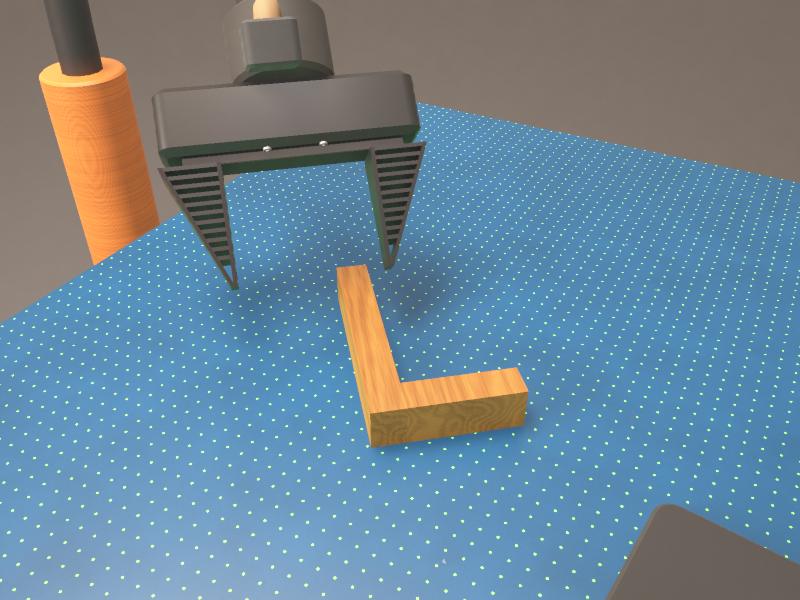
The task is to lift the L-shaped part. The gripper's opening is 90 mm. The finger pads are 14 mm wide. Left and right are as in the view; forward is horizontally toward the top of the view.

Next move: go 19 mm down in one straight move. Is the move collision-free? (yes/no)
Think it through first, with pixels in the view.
Path of the gripper's tip: (313, 277) to (315, 302)
Height above the table: 41 mm to 22 mm
Nothing is in the way.
Answer: yes
